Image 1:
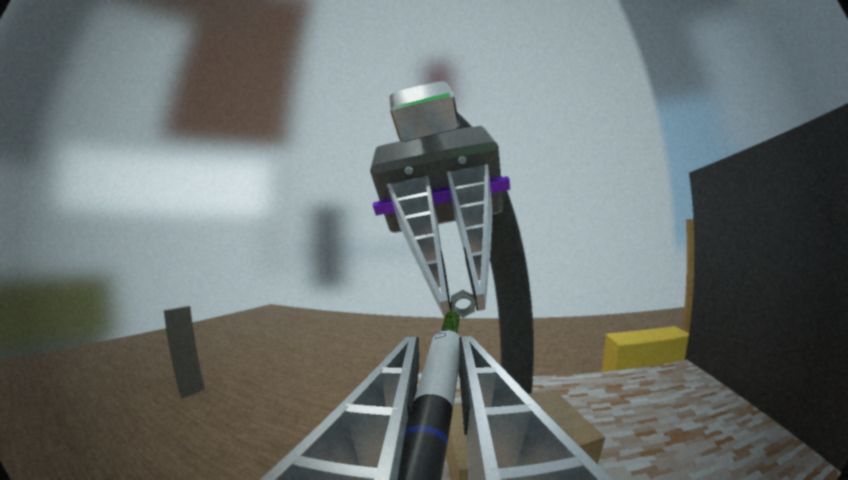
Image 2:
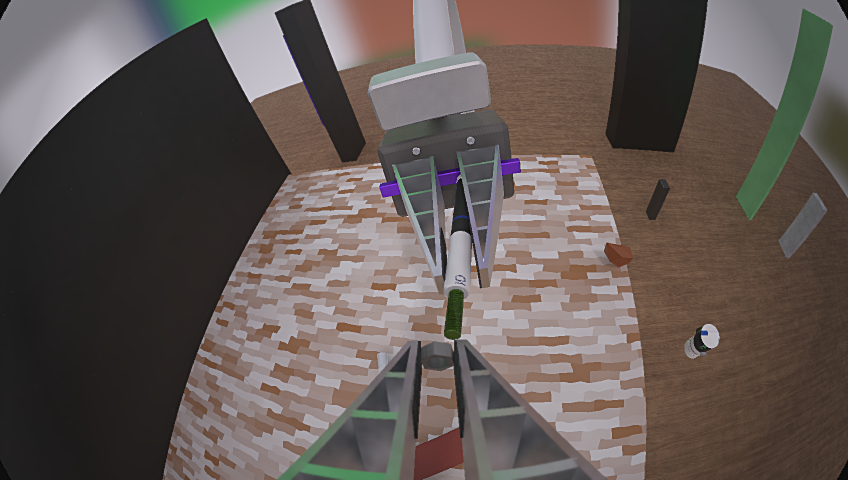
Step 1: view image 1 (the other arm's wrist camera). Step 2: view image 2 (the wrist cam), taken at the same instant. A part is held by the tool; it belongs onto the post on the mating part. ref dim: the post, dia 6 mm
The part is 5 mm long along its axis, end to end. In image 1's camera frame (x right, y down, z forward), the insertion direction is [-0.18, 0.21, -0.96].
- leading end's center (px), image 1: (463, 306)
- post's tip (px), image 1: (452, 317)
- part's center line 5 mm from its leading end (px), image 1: (462, 301)
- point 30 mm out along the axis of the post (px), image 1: (457, 288)
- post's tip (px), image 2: (452, 335)
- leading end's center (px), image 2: (437, 349)
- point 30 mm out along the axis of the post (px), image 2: (442, 421)
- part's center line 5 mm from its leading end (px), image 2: (437, 363)
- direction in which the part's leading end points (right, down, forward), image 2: [0.01, -0.60, 0.80]
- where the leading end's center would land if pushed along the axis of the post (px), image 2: (439, 333)
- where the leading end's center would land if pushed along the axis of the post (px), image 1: (462, 313)
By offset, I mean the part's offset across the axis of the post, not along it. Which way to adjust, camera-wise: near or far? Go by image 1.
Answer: Far.
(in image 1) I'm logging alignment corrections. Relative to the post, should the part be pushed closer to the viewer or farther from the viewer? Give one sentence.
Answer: It should be pushed farther from the viewer.
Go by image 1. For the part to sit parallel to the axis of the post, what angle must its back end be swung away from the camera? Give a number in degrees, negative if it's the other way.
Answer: 0
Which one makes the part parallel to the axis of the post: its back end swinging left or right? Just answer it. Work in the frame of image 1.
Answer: right
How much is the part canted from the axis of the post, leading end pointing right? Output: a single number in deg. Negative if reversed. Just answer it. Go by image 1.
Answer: 8
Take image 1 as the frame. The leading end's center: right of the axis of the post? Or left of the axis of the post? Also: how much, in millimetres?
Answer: right, 3.7 mm
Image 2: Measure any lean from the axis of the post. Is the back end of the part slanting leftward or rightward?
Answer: It slants rightward.
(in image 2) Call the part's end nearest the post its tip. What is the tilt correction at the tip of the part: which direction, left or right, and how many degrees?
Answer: Right, 8°
